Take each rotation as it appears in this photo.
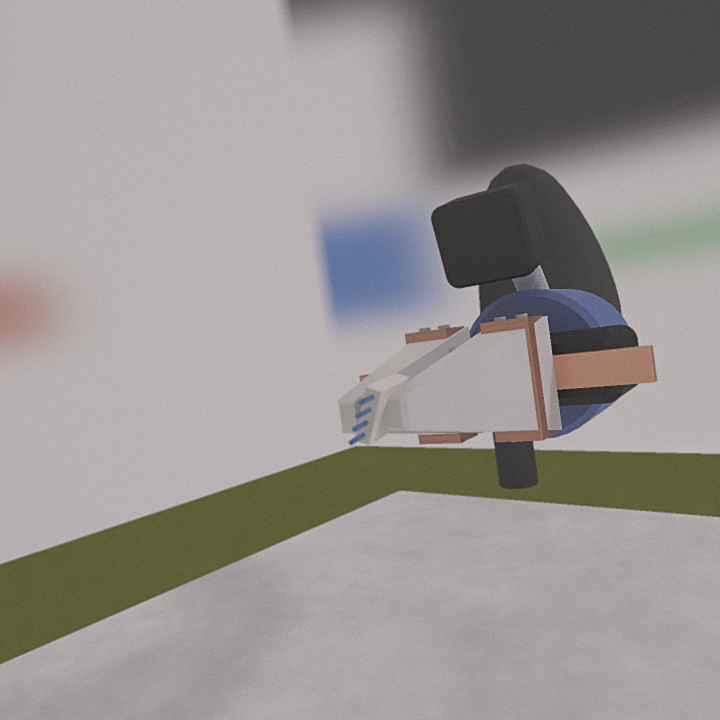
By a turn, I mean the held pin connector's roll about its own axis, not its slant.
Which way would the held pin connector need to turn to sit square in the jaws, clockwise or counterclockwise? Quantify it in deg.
24 degrees counterclockwise

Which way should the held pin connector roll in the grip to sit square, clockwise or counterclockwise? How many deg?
24 degrees counterclockwise
